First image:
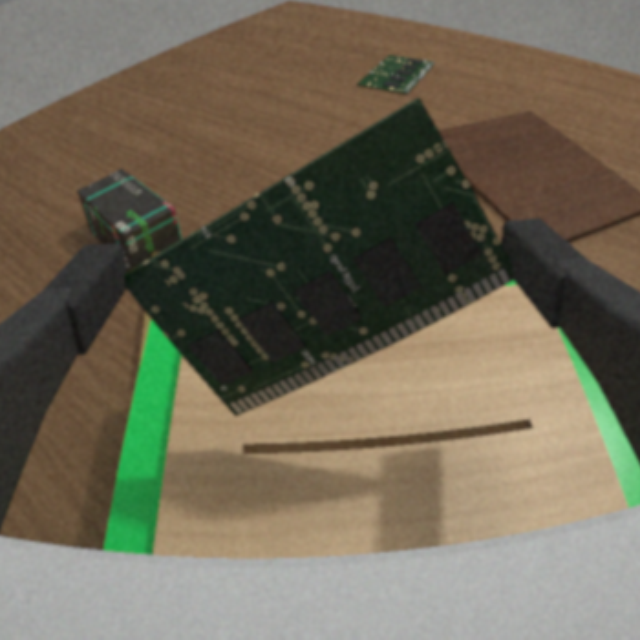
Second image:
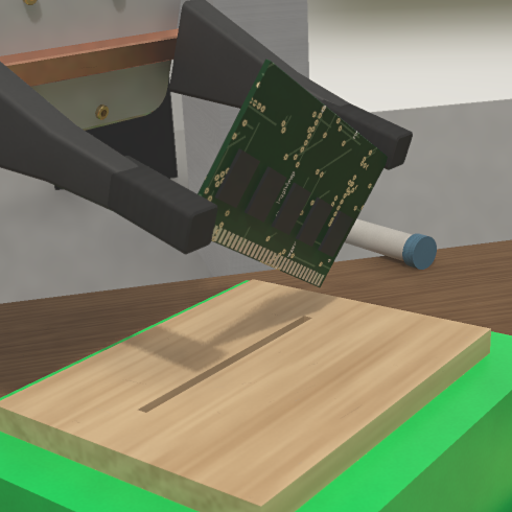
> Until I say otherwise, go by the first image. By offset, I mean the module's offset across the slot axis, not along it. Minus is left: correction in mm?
6.9 mm

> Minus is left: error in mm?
-6.9 mm

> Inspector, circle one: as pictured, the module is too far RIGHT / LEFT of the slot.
Left

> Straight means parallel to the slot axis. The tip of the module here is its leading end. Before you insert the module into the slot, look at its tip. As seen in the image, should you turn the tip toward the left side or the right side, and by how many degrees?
The left side, 32 degrees

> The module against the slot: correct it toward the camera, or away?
toward the camera

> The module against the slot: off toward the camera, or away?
away

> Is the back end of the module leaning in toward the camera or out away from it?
away

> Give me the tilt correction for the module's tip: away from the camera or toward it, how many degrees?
Away from the camera, 11°

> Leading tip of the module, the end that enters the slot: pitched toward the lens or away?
Toward the lens
